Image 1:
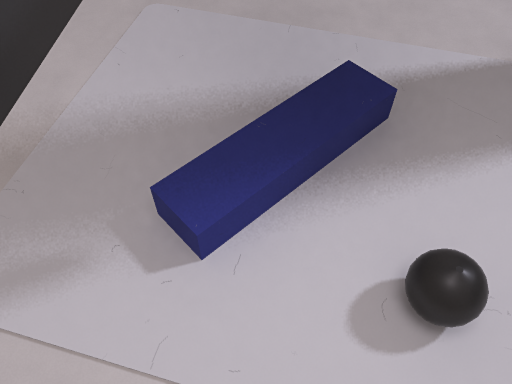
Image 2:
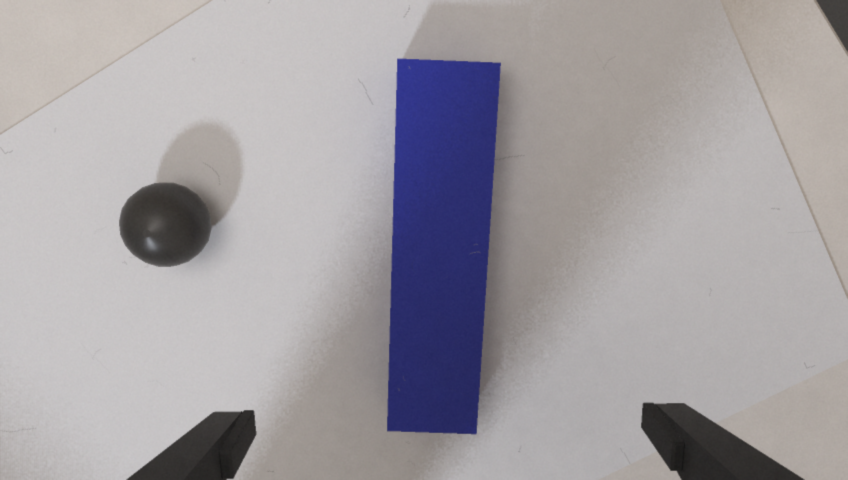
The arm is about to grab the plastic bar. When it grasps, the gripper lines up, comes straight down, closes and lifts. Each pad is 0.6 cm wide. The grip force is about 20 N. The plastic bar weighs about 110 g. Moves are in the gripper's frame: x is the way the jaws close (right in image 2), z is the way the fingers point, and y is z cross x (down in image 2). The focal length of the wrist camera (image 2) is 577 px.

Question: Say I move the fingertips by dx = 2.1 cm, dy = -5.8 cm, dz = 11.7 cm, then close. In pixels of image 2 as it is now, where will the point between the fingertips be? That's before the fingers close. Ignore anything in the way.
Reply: (488, 129)

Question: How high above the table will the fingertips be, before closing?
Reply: 0.6 cm

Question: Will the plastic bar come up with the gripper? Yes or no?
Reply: Yes

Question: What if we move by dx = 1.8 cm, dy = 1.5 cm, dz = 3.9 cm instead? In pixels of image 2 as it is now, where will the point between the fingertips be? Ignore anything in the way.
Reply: (506, 392)

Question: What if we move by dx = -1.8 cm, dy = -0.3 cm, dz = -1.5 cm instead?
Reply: (355, 445)
